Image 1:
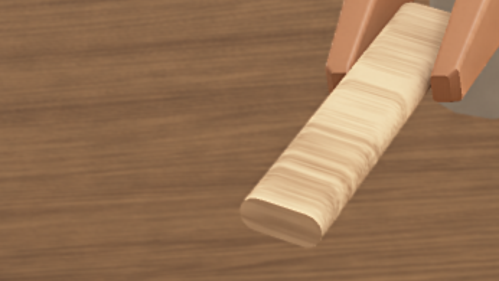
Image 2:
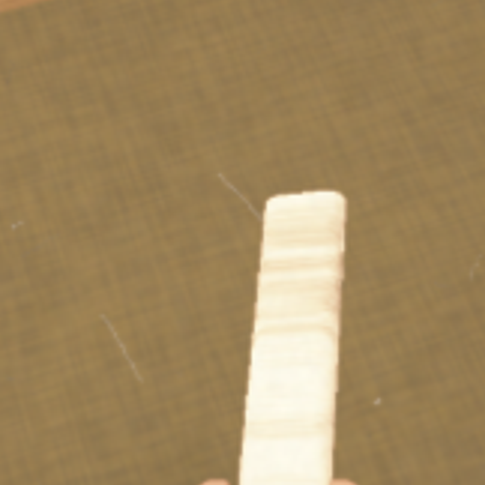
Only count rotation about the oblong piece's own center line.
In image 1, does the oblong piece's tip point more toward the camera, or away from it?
Toward

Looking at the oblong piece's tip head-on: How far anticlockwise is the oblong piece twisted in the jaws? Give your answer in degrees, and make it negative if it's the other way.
-14

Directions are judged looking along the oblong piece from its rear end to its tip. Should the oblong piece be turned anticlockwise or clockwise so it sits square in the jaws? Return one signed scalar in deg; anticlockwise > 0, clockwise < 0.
-14

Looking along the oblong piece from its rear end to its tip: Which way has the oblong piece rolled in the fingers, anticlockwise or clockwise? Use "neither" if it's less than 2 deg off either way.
Anticlockwise

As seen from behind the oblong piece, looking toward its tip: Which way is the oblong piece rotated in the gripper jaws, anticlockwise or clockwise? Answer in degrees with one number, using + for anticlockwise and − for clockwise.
+14
